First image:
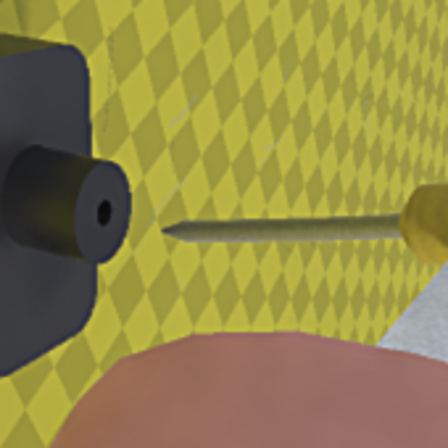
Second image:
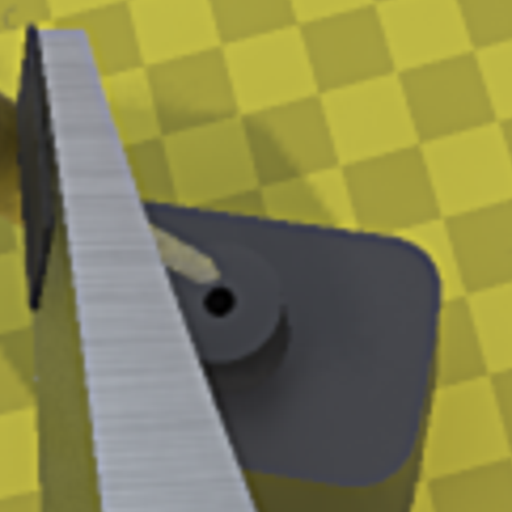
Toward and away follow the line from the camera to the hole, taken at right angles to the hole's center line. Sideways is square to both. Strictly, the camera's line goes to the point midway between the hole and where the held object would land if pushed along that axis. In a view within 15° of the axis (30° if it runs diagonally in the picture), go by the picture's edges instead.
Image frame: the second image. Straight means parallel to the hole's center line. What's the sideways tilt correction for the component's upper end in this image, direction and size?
Right, 17°
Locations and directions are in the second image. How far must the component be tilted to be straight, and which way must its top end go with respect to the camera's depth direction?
4 degrees, top end away from the camera
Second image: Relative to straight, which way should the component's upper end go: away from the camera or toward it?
Its upper end should go away from the camera.
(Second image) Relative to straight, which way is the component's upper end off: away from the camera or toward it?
Its upper end is off toward the camera.
